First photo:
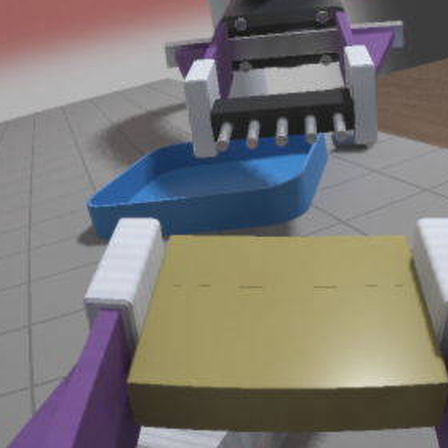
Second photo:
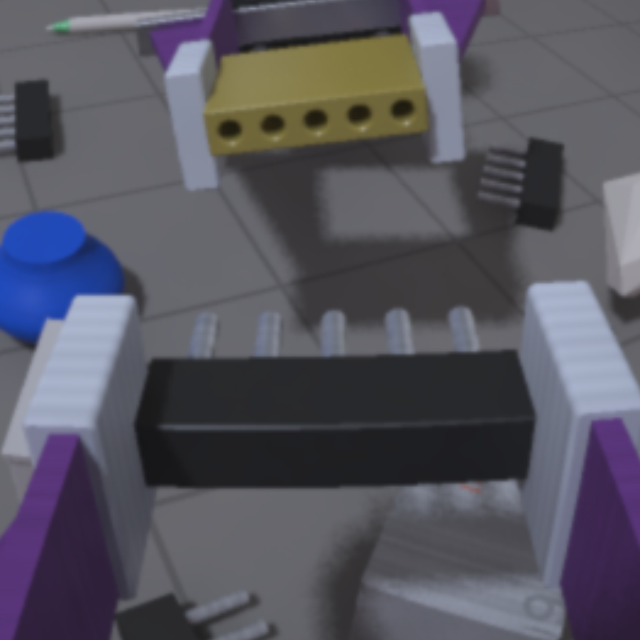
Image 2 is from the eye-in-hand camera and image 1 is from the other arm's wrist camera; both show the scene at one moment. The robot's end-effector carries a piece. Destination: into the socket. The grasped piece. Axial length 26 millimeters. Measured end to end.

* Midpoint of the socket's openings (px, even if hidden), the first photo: (288, 256)
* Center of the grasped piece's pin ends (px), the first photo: (281, 140)
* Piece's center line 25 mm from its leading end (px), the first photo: (283, 108)
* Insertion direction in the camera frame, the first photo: [0.00, 0.39, -0.92]
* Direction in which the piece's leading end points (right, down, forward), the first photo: [-0.01, 0.38, -0.92]
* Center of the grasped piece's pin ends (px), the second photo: (334, 320)
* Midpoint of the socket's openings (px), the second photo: (316, 122)
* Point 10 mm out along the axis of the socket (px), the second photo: (316, 142)
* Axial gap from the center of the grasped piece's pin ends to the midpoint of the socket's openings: 59.5 mm
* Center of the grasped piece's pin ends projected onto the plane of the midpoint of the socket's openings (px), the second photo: (328, 142)
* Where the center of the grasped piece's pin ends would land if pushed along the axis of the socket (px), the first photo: (278, 276)

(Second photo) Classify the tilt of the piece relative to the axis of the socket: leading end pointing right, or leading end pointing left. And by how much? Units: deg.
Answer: Right, 1°

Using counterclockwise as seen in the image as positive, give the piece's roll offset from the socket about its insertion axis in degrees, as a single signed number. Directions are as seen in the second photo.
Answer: -5

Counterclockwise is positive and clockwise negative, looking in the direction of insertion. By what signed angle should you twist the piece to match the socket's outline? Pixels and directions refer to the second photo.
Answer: +5°

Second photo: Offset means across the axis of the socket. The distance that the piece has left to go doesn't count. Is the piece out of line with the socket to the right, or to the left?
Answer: right

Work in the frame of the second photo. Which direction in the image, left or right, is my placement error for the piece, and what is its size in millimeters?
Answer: Right, 2.2 mm

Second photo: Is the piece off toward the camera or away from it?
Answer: away

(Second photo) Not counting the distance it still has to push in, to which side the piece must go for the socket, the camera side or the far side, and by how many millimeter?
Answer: To the camera side, 4.0 mm.

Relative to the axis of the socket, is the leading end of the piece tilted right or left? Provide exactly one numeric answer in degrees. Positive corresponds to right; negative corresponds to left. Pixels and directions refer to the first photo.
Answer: -1
